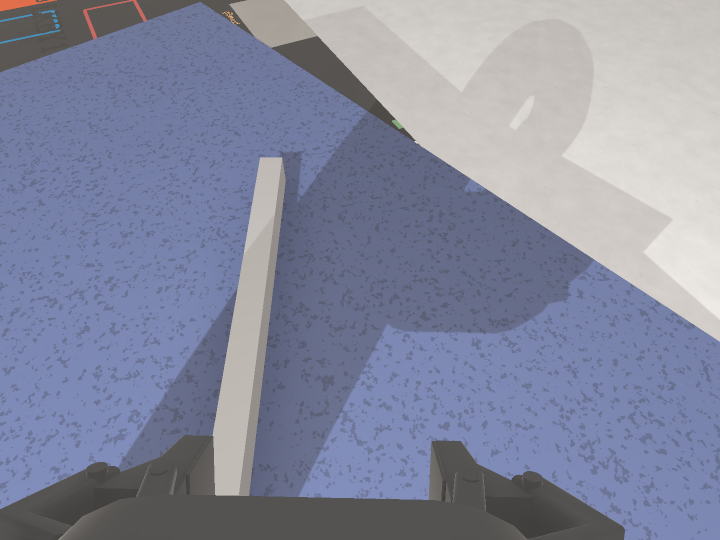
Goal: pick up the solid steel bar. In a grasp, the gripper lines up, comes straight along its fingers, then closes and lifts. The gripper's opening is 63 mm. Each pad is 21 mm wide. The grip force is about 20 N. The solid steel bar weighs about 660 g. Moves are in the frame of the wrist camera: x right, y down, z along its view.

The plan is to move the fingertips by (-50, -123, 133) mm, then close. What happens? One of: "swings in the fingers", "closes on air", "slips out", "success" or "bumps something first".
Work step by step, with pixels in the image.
Open fingertips: (199, 159) and (308, 161)
Their height above the table: 70 mm
Way in: clear.
Between the pads: nothing. They close 56 mm short of it.
Answer: closes on air

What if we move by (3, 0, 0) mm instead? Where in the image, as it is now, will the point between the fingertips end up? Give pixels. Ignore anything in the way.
(333, 471)

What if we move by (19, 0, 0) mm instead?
(386, 471)

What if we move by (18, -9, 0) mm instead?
(382, 441)

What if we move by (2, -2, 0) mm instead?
(329, 465)

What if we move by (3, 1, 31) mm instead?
(337, 435)

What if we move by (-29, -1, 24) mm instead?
(244, 438)

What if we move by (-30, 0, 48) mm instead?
(257, 419)

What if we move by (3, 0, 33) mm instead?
(338, 432)
